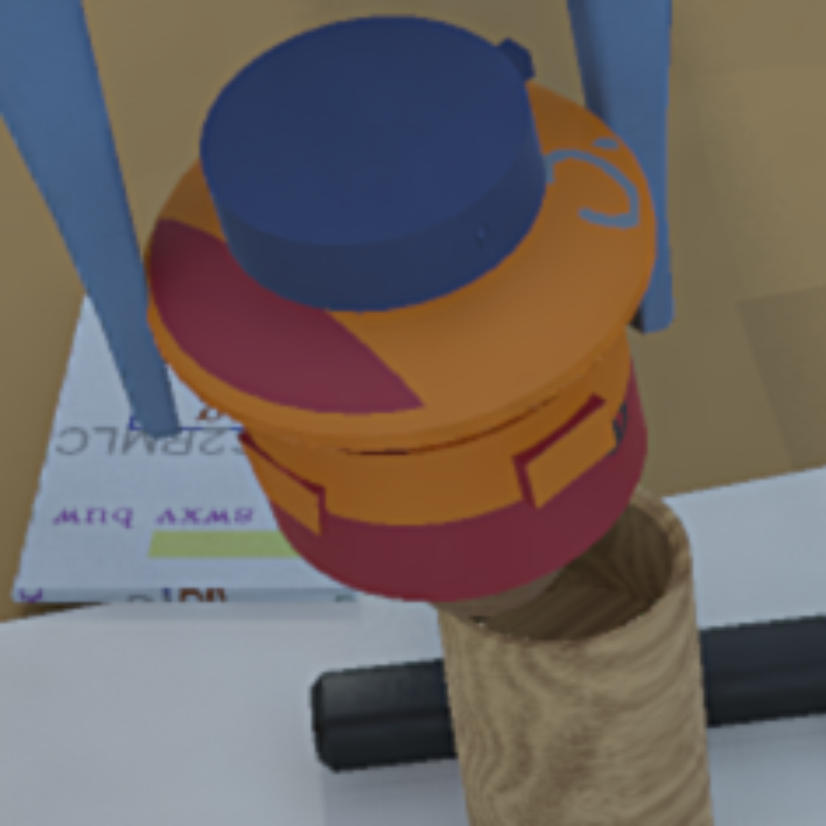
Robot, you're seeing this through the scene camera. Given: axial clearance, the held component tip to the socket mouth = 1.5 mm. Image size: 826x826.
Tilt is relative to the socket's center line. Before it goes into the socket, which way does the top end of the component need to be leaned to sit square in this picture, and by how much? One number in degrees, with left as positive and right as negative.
-5°
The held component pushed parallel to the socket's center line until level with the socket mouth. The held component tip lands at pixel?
[485, 562]
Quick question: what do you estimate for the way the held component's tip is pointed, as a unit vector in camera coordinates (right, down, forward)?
[0.03, 0.59, 0.81]
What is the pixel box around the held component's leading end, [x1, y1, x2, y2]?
[403, 491, 566, 616]
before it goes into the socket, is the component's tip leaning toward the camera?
no
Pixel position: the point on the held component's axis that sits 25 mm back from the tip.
[446, 415]
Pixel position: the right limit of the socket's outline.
[672, 546]
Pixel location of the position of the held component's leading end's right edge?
[566, 539]
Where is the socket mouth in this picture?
[561, 558]
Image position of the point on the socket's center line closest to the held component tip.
[560, 549]
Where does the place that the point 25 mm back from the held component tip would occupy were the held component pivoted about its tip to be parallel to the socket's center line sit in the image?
[463, 398]
